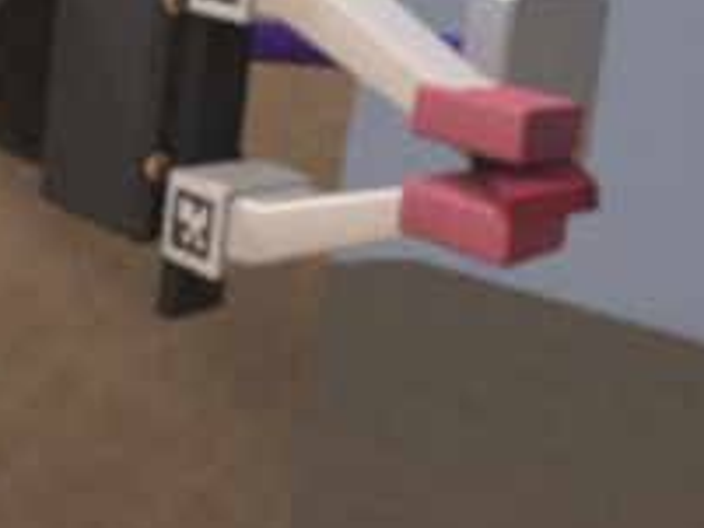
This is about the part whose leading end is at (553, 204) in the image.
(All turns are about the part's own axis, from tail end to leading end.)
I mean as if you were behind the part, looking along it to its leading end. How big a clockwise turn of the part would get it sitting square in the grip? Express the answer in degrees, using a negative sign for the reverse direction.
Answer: -15

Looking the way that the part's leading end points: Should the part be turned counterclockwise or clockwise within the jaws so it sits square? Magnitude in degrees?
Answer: counterclockwise, 15 degrees

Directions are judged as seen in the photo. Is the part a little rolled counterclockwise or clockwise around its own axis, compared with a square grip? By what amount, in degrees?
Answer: counterclockwise, 15 degrees

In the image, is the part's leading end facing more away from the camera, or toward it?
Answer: toward
